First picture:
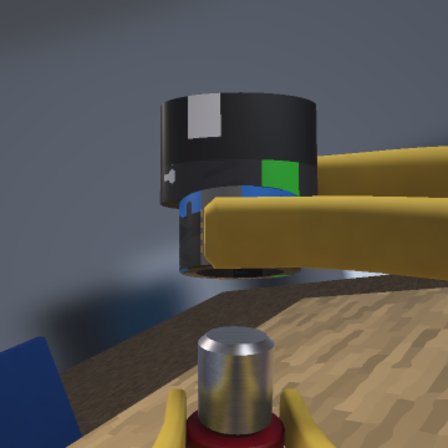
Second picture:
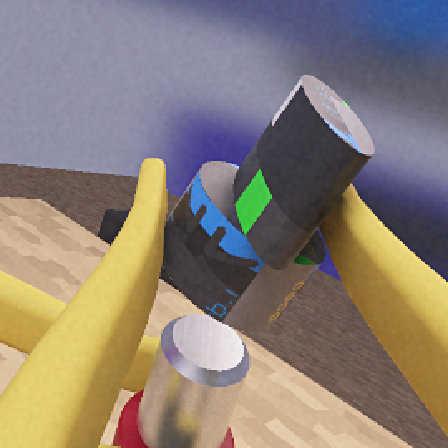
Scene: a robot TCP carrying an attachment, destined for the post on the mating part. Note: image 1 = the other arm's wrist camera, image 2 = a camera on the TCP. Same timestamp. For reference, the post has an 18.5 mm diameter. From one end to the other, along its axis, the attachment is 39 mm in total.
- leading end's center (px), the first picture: (239,273)
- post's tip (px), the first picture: (236,334)
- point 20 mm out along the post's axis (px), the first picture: (237,252)
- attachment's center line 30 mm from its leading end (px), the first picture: (238,145)
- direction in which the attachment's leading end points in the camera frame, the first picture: [0.00, 1.00, -0.06]
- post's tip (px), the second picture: (208,340)
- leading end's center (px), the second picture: (217,272)
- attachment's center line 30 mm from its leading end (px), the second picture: (305,149)
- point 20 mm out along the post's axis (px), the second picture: (236,255)
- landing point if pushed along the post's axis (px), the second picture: (196,338)
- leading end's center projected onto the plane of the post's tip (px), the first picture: (238,337)
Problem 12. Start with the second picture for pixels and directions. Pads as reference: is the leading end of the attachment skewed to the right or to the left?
left
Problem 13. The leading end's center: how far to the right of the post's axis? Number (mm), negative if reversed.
-2.4
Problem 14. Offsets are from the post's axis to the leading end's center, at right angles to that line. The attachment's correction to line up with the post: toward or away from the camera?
Away
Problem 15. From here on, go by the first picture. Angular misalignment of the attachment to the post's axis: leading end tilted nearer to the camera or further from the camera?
nearer
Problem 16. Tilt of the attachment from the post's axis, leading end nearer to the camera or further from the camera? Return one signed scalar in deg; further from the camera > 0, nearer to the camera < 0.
-16
